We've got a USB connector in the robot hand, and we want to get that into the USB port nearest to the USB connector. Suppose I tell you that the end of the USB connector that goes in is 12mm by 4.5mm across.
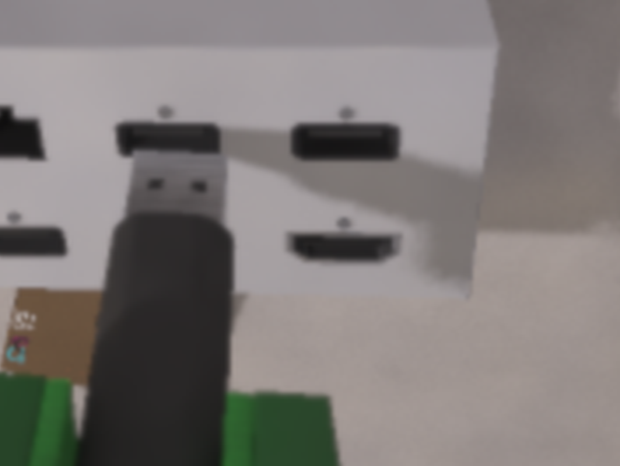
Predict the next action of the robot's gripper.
Twist the USB connector 3° counterclockwise, as seen from its rear end. Move the USB connector 2.0 mm left and 3.6 mm away from the camera. Then slide it straight in.
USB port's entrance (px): (168, 140)
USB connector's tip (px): (180, 164)
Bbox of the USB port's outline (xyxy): [121, 126, 214, 154]
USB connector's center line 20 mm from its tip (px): (167, 294)
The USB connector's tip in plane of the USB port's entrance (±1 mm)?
No
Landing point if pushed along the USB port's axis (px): (185, 122)
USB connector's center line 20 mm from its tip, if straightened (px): (167, 294)
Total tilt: 0°
